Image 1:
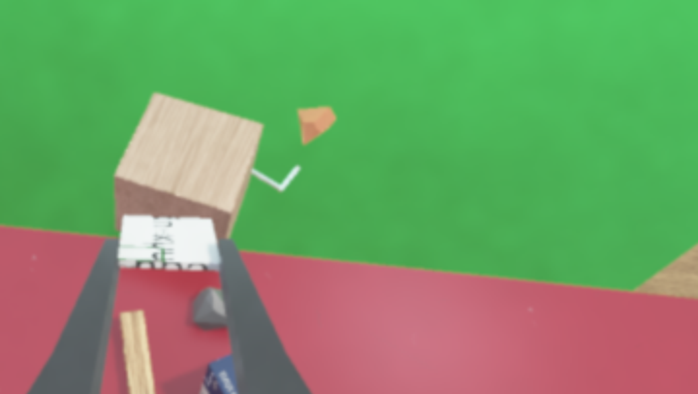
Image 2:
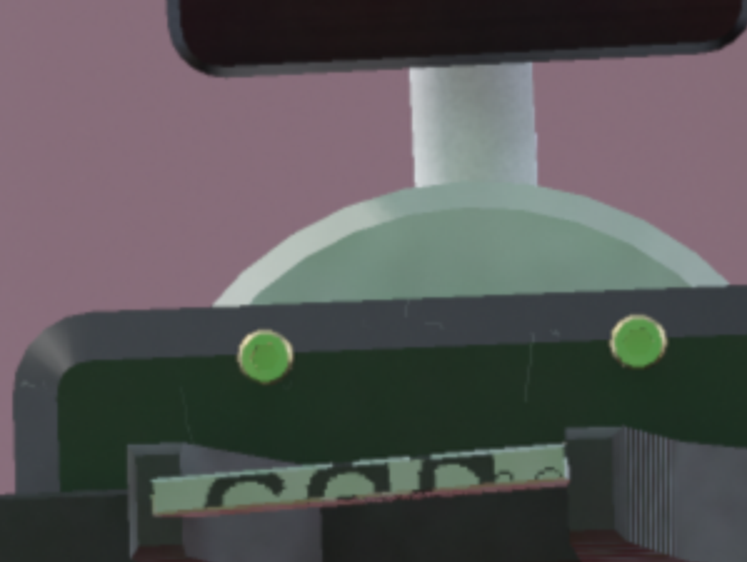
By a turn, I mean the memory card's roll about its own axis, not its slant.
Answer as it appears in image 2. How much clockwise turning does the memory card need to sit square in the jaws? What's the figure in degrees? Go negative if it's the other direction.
3
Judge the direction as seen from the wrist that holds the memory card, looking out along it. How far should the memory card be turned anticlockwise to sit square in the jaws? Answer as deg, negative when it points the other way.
3
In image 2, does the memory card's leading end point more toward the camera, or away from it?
Toward
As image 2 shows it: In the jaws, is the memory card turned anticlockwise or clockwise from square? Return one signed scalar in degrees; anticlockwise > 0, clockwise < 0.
3
